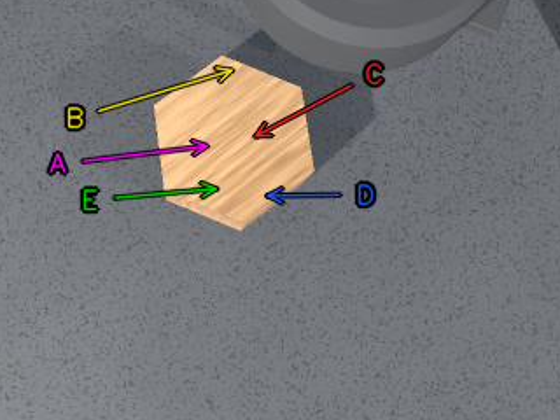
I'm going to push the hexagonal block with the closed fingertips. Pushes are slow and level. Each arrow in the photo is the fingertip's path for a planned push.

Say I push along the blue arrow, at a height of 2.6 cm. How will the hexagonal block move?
It slides, and turns clockwise by about 10° (seen from above).
